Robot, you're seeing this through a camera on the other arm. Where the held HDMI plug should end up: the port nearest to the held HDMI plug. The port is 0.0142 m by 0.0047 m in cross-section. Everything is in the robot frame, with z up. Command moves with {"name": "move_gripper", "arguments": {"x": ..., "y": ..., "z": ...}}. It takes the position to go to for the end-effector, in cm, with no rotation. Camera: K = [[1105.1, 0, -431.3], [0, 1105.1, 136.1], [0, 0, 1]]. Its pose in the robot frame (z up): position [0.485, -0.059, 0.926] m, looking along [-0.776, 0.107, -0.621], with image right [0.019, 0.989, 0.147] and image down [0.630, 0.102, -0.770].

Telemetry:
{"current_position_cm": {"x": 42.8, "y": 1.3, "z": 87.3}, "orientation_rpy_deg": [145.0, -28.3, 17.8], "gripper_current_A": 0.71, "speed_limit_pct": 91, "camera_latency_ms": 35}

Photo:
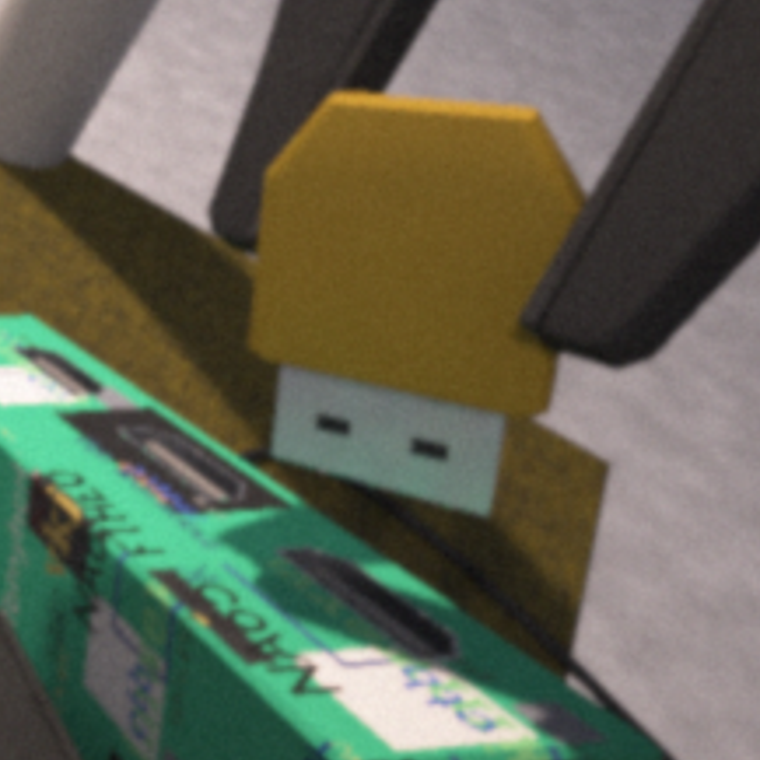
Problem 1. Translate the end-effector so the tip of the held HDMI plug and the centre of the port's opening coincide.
{"name": "move_gripper", "arguments": {"x": 43.4, "y": 1.3, "z": 86.5}}

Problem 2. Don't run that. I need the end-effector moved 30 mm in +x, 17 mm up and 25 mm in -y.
{"name": "move_gripper", "arguments": {"x": 45.8, "y": -1.2, "z": 89.0}}

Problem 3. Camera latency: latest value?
35 ms
